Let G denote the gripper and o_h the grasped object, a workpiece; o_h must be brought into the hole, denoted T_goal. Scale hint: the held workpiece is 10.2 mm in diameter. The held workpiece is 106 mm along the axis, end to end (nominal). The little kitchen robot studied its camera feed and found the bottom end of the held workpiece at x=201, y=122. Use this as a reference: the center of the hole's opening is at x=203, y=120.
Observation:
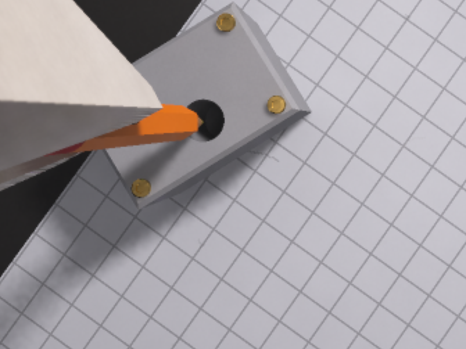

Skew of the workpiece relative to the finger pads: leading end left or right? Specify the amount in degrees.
0 deg
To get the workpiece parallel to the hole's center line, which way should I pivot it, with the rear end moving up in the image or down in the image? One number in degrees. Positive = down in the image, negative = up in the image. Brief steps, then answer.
Leading end at x=201, y=122
50 mm back along its center line: x=150, y=123
If it were straight, that would be at x=150, y=122
The difference has a component of 0.4 px down in the image
At about 3.98 px/mm, that's 0.4 / 3.98 = 0.1 mm
Its rear end leans asin(0.1 / 50) = 0° that way
=> 0
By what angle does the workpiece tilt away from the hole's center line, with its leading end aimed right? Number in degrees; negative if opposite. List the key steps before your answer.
Leading end at x=201, y=122
50 mm back along its center line: x=150, y=123
If it were straight, that would be at x=150, y=122
The difference has a component of 0.0 px right
At about 3.99 px/mm, that's 0.0 / 3.99 = 0.0 mm
Its rear end leans asin(0.0 / 50) = 0° that way
=> 0
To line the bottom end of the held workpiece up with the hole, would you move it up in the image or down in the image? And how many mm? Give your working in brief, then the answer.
Leading end at x=201, y=122, hole at x=203, y=120
Gap along the axis ≈ 1.9 mm
Pushed straight in, it lands at x=203, y=122
Its miss has a component of 1.8 px down in the image
Scale that way ≈ 3.0 px/mm
Offset = 1.8 / 3.0 = 0.6 mm
=> 0.6 mm up
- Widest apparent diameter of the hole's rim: 43 px
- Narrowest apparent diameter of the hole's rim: 42 px
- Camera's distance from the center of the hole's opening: 21.7 cm
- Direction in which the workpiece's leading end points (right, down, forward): [0.00, 0.04, 1.00]
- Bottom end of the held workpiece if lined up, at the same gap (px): x=201, y=120
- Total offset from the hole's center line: 0.6 mm
